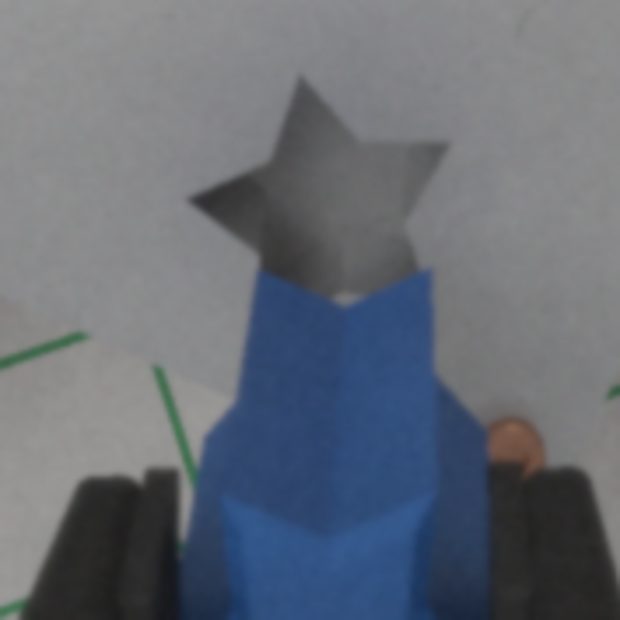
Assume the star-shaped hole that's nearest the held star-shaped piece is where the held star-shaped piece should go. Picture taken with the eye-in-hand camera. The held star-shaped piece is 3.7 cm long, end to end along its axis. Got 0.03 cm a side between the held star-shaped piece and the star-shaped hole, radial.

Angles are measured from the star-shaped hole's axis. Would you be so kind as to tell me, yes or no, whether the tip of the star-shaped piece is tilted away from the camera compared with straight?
No
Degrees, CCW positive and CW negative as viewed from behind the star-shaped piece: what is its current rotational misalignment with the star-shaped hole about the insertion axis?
25°
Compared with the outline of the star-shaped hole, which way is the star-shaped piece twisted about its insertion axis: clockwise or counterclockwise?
It's twisted counterclockwise.
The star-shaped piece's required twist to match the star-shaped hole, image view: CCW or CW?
CW
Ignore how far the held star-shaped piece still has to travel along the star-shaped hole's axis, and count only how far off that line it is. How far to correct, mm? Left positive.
1.8 mm
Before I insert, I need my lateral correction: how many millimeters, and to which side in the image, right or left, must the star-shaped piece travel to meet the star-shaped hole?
1.8 mm, left
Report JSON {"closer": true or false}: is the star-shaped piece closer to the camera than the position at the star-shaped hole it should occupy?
{"closer": false}
